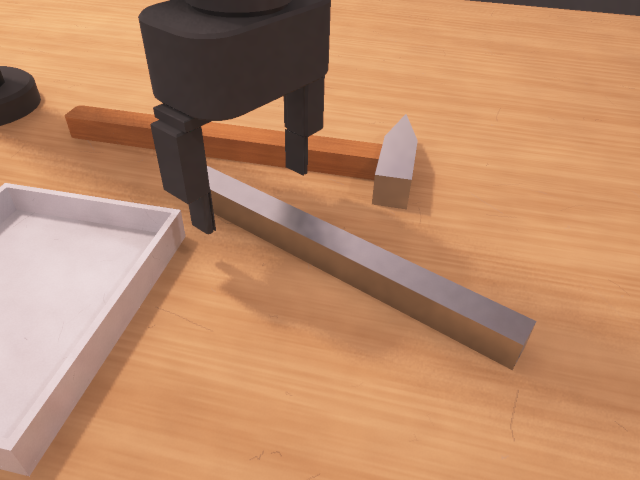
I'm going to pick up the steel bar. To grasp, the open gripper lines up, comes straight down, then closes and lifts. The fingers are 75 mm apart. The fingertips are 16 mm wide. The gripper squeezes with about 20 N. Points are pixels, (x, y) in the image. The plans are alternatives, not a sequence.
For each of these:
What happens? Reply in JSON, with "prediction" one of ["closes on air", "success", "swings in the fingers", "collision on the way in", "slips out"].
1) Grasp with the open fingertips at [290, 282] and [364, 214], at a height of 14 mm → {"prediction": "success"}
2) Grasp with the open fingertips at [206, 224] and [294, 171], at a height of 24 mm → {"prediction": "closes on air"}
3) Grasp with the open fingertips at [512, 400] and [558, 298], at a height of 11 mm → {"prediction": "swings in the fingers"}
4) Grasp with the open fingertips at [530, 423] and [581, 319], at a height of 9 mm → {"prediction": "closes on air"}
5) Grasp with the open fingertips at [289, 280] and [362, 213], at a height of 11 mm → {"prediction": "success"}
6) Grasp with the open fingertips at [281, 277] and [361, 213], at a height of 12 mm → {"prediction": "success"}
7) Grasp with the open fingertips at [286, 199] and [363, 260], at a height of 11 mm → {"prediction": "collision on the way in"}
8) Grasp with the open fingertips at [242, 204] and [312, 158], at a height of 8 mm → {"prediction": "collision on the way in"}
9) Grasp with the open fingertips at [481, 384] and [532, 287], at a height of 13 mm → {"prediction": "swings in the fingers"}
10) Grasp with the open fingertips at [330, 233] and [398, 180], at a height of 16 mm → {"prediction": "collision on the way in"}
